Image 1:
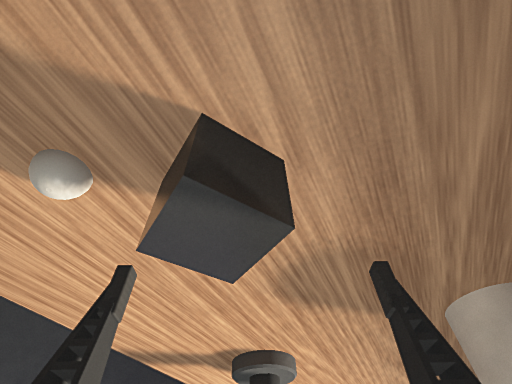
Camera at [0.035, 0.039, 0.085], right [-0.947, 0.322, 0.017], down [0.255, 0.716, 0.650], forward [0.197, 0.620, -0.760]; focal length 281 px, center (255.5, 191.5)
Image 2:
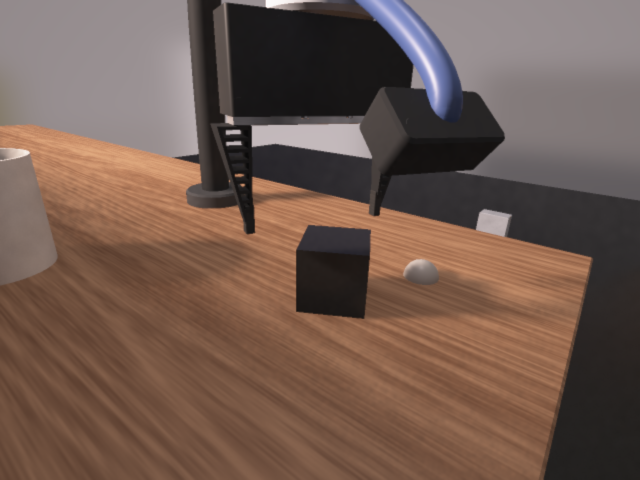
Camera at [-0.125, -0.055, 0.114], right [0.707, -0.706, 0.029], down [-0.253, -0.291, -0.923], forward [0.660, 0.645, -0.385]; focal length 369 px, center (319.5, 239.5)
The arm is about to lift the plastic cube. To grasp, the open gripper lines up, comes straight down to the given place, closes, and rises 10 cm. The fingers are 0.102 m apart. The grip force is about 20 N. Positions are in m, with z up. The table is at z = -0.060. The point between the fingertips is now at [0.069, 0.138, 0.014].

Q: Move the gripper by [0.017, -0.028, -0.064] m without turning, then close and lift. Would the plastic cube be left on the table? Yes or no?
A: Yes

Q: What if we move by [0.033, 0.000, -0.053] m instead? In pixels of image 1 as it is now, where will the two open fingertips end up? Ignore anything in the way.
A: [115, 204] and [285, 202]

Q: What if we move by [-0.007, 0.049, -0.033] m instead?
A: [207, 265] and [370, 262]

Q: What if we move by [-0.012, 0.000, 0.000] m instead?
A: [159, 264] and [399, 260]

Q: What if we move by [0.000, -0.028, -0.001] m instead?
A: [91, 226] and [364, 222]

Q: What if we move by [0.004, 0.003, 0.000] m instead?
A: [131, 275] and [361, 271]

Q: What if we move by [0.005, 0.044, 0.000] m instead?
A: [175, 316] and [366, 313]

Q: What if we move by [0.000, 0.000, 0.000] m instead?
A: [135, 269] and [370, 265]

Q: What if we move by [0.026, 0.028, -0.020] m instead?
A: [135, 275] and [315, 272]
